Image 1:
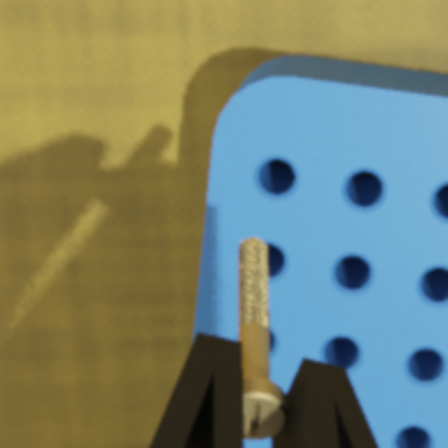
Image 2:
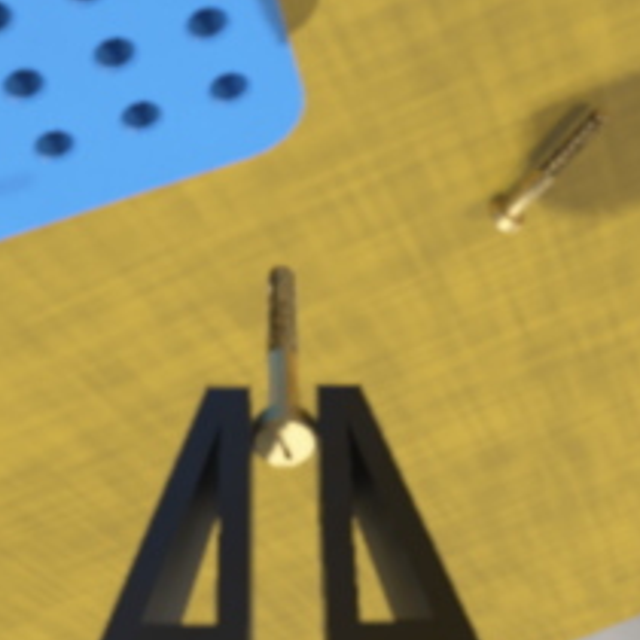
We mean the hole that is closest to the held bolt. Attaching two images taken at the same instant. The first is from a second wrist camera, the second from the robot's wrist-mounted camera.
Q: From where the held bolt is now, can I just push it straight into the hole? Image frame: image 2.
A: Not yet. Swing the held bolt's rear end 9.1 deg right and 19.1 deg away from the camera, pivoting on its leading end. Move the held bolt 1 mm away from the camera. Then slide it straight in.
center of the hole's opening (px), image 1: (276, 178)
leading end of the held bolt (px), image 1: (252, 248)
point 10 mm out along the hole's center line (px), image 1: (268, 198)
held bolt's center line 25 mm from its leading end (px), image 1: (255, 418)
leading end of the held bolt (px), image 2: (281, 275)
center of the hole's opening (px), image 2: (229, 89)
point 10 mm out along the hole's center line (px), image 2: (248, 152)
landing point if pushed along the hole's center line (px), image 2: (225, 86)
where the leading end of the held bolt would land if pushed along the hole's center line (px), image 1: (278, 183)
